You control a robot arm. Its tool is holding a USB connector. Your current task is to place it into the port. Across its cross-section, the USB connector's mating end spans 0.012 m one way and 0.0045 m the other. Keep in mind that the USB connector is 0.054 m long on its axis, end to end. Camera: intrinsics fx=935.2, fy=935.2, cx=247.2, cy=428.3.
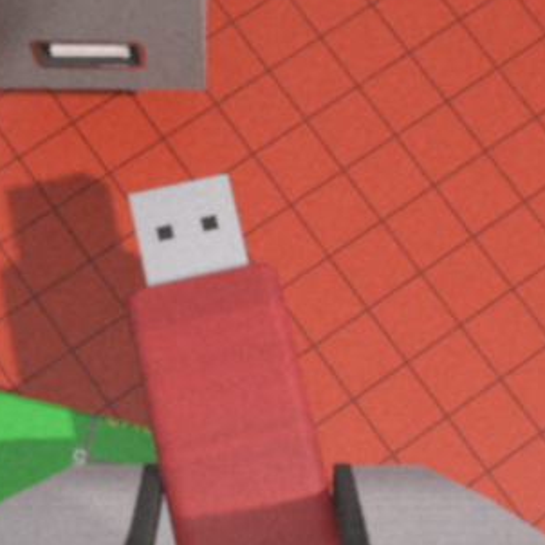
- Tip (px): [178, 190]
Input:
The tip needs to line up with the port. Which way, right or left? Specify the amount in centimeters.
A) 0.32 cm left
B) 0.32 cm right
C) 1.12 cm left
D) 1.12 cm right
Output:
C
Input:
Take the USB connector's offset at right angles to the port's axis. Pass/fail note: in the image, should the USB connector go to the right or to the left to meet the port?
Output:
To the left
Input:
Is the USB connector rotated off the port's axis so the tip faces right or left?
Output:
Left
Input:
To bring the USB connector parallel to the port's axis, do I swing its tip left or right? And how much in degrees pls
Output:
Right, 13°
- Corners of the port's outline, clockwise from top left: [34, 43], [137, 44], [141, 66], [42, 65]
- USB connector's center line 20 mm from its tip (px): [214, 349]
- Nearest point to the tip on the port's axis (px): [84, 196]
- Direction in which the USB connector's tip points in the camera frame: [-0.22, -0.96, 0.15]
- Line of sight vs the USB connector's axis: 66°
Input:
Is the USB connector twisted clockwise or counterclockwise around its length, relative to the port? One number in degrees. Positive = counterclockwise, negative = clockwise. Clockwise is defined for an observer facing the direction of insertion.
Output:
1
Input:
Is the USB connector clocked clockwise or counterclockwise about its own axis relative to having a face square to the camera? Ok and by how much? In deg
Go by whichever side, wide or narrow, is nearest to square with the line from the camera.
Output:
Clockwise, 1°
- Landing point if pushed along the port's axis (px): [180, 47]
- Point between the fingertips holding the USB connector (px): [247, 480]
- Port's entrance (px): [89, 55]
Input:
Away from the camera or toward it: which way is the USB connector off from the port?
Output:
toward
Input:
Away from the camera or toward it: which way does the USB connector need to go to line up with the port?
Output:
away
